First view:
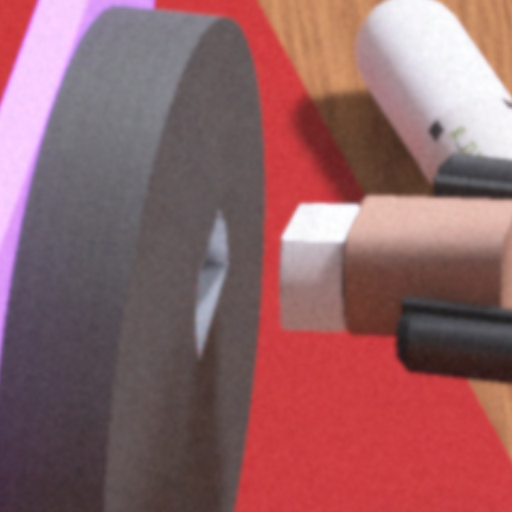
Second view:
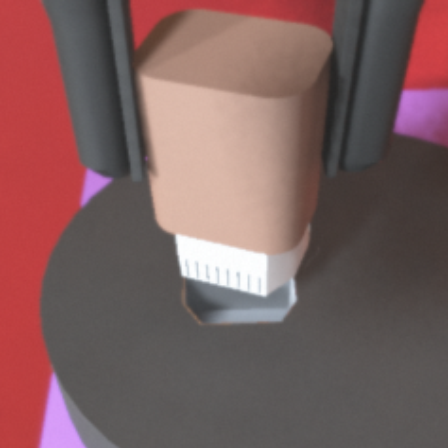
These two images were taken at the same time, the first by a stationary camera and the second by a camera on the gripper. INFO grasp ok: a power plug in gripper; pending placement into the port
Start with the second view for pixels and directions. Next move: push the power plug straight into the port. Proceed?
Not yet. Swing the power plug's rear end 4.5° farther from the camera, pivoting on its tip. Roll it 22.4° counterclockwise, as seen from its rear end. Move the power plug 0.5 mm right and 4.4 mm farther from the camera. Then slide it straight in.
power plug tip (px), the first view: [292, 262]
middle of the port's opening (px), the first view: [210, 278]
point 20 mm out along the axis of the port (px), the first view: [347, 294]
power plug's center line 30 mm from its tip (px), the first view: [499, 270]
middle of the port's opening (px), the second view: [239, 296]
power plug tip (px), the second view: [237, 259]
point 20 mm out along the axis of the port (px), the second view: [241, 197]
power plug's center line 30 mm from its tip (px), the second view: [231, 67]
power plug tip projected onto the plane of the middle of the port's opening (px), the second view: [236, 314]
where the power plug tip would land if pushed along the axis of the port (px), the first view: [210, 253]
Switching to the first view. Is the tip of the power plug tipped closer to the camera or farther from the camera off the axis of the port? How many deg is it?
farther, 1.7°
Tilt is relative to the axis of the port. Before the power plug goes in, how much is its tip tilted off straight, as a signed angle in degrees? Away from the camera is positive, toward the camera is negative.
+1.7°
